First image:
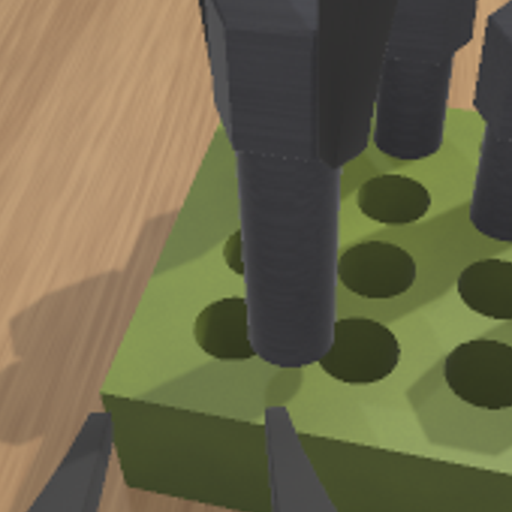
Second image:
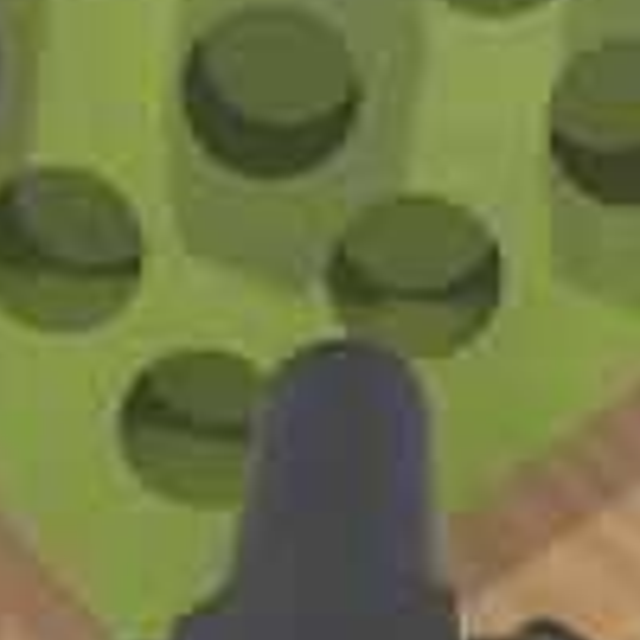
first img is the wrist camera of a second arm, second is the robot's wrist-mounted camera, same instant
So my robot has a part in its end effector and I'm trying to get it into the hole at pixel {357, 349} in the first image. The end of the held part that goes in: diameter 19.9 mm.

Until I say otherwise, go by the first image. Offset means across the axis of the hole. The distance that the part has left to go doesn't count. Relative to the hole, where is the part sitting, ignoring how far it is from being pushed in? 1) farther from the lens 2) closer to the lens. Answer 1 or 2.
2
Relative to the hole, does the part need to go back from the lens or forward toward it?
Back from the lens, 4 mm.
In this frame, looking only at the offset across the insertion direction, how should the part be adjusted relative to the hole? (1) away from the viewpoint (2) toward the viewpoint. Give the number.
1
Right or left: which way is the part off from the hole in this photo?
It's off to the left.
